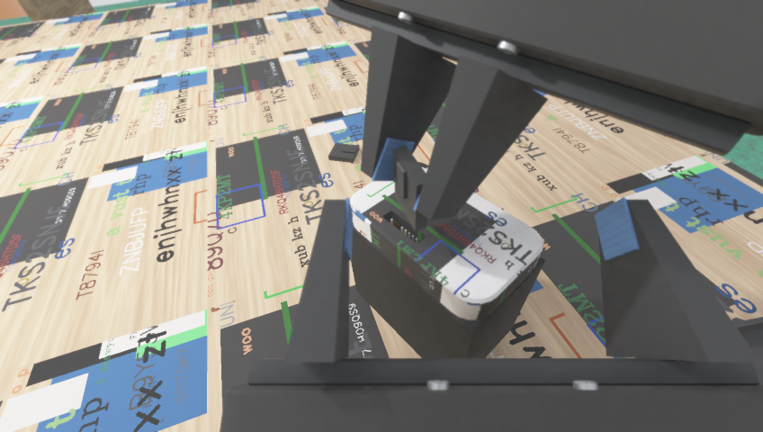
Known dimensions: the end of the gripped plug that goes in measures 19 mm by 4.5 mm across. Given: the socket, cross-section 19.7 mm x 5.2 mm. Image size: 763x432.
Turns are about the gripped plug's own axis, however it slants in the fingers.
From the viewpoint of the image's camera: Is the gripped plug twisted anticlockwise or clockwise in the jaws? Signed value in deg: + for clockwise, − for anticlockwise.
22
